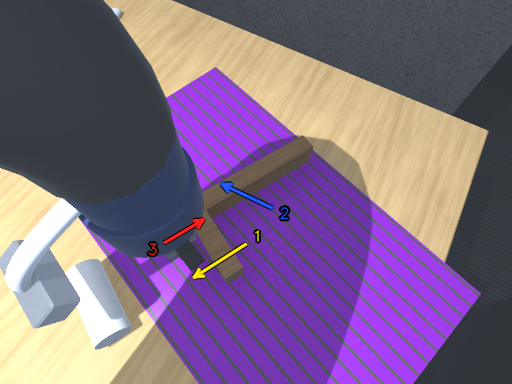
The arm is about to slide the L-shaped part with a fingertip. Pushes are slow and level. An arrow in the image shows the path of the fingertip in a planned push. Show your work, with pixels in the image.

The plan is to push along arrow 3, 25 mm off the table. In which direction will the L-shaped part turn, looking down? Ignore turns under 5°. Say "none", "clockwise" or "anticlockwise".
Center of mass: (240, 200)
Path: (164, 242) to (202, 220)
Looking along the push, its line passes 2 mm right of the center of mass.
That leaves almost no lever to turn it.
Answer: none
